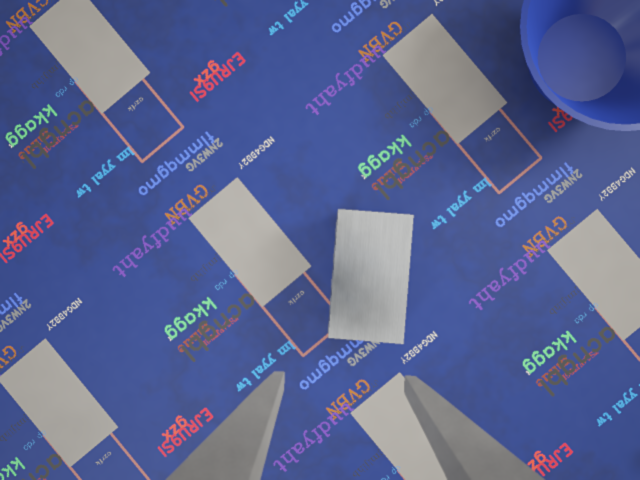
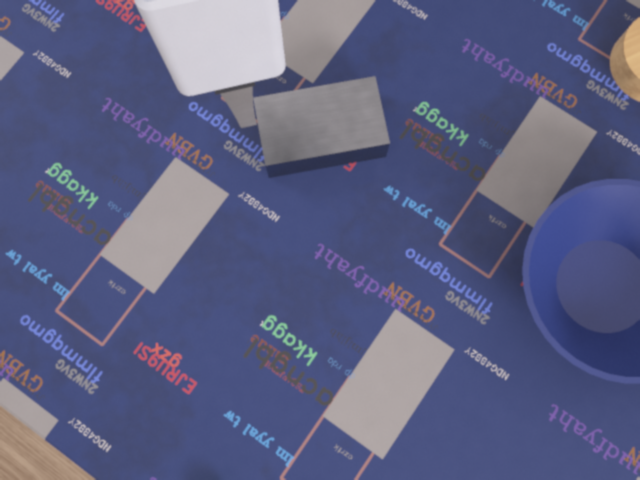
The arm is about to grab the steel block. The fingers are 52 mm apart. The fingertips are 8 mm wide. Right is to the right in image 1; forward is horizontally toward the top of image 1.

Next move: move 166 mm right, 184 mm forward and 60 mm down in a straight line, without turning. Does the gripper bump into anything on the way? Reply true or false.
true
